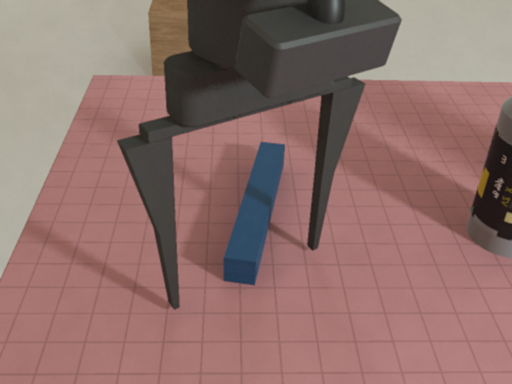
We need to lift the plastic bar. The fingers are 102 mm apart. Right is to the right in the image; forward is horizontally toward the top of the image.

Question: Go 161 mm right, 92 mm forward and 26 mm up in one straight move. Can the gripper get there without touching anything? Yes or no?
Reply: No
